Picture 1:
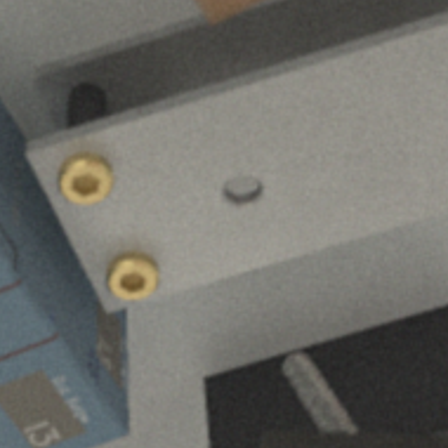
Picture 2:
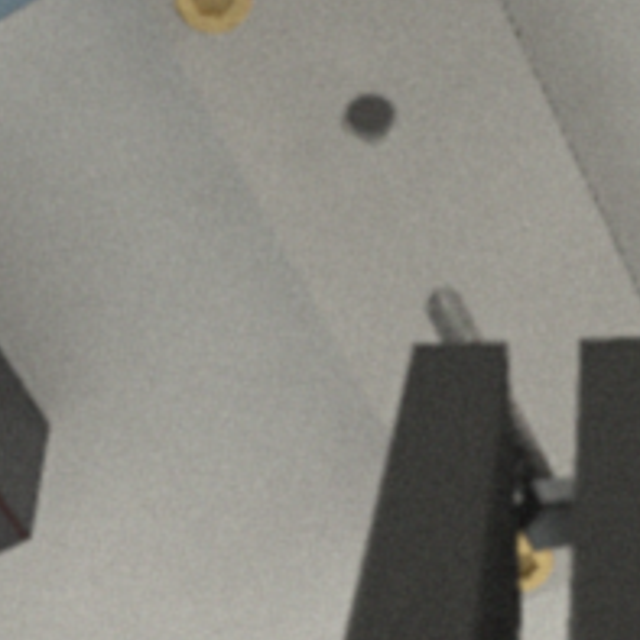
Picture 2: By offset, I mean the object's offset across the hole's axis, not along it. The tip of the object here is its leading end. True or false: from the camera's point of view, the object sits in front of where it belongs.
False
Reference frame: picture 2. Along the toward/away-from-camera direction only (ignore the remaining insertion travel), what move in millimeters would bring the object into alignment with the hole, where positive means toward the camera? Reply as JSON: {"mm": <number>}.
{"mm": 3.0}
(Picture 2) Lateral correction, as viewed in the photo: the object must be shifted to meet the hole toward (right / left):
Left
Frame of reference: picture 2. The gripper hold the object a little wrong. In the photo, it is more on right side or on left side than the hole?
Right side
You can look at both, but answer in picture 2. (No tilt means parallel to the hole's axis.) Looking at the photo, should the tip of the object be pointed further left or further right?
It should be pointed further right.
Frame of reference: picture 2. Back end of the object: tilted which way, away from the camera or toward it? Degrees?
Away from the camera, 14.7°
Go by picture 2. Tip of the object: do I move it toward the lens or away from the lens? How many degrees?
Away from the lens, 14.7°
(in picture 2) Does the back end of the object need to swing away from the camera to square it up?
No
